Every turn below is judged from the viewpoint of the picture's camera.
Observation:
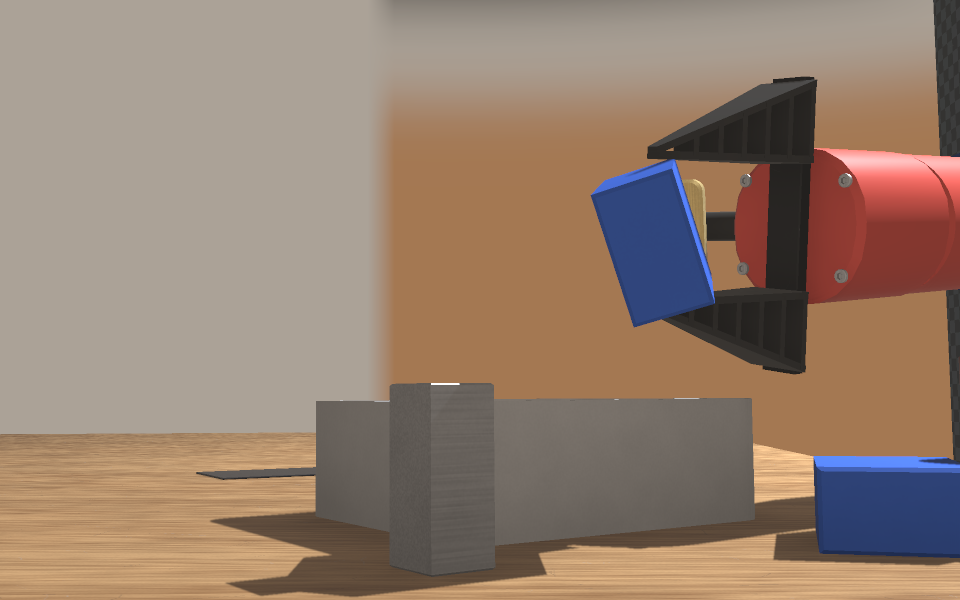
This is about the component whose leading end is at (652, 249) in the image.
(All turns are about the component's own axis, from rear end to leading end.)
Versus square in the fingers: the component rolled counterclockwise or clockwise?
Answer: counterclockwise
